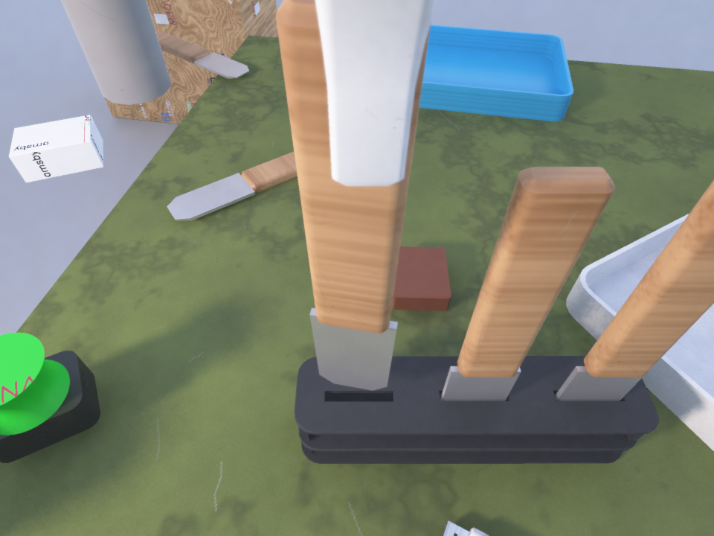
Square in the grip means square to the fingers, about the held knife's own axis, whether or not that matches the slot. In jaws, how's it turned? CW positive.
+11°

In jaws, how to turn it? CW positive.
-11°

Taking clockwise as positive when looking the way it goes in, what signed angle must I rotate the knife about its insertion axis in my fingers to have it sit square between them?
-11°

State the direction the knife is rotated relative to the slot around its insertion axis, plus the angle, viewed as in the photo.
clockwise, 11°

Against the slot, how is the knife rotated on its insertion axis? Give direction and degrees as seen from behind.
Clockwise 11°

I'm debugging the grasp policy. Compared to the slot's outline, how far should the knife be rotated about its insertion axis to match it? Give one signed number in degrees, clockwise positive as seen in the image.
-11°

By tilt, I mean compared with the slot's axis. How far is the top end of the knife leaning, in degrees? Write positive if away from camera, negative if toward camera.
-7°

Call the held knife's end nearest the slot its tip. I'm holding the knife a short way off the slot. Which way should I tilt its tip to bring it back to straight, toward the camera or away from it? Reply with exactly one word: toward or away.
toward

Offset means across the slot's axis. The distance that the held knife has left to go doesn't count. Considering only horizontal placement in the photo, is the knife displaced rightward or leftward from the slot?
It's displaced leftward.

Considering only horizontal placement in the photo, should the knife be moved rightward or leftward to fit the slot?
It should be moved rightward.

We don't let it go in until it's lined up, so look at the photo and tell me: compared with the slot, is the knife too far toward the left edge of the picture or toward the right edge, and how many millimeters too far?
Toward the left edge, 2.2 mm
